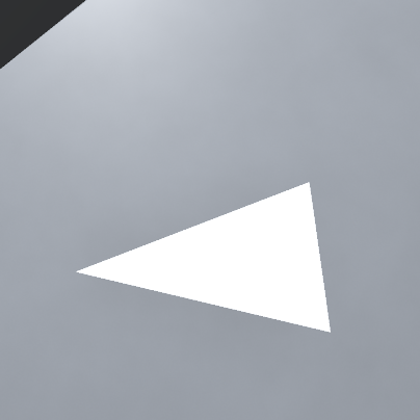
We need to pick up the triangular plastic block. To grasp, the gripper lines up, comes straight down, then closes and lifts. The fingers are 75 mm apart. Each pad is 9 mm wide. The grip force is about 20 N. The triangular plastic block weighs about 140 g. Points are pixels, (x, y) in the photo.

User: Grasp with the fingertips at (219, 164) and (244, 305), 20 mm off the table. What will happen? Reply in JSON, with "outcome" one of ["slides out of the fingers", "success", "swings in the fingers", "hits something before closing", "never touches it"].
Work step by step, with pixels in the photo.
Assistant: Way in: a finger hits the triangular plastic block at (254, 314).
Answer: {"outcome": "hits something before closing"}
